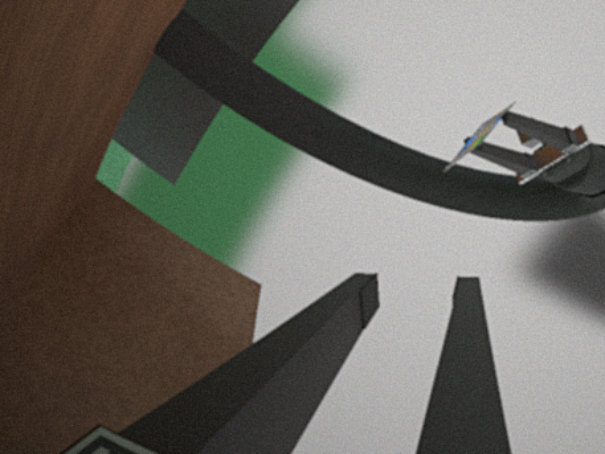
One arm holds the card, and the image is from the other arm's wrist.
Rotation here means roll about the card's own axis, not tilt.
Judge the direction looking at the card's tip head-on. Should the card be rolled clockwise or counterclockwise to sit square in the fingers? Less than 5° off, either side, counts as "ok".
Clockwise
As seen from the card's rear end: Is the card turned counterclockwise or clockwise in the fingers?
Clockwise
